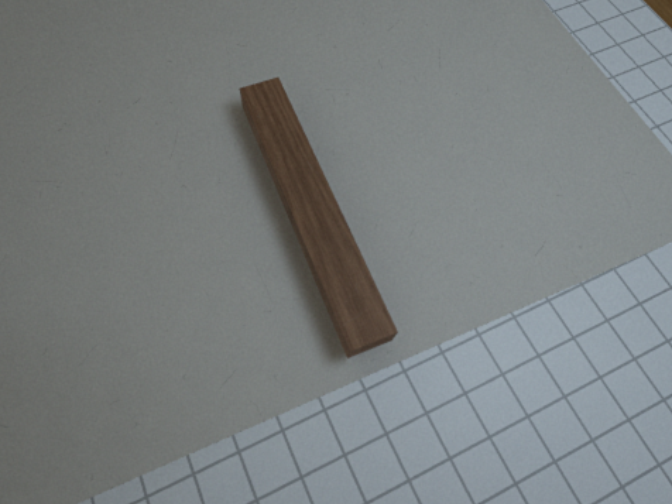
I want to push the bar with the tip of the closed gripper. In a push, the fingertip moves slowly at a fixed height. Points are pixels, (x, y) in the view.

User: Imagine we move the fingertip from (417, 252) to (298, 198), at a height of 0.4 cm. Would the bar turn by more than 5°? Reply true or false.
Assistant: false
